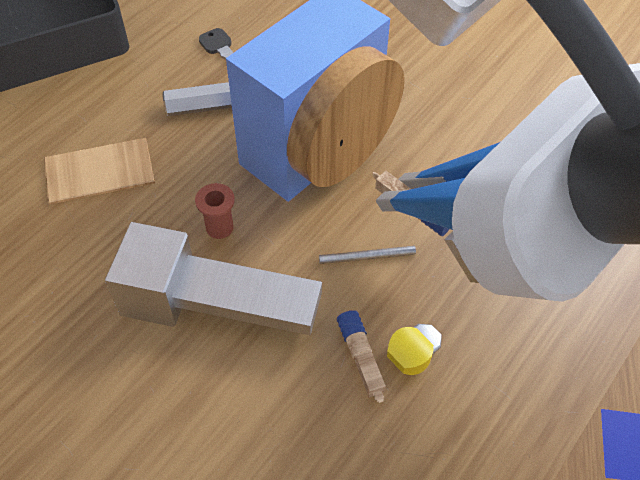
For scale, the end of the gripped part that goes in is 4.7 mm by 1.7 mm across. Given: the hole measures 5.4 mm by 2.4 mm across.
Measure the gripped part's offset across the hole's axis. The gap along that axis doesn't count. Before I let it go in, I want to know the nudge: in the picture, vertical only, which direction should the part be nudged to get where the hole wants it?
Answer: Up
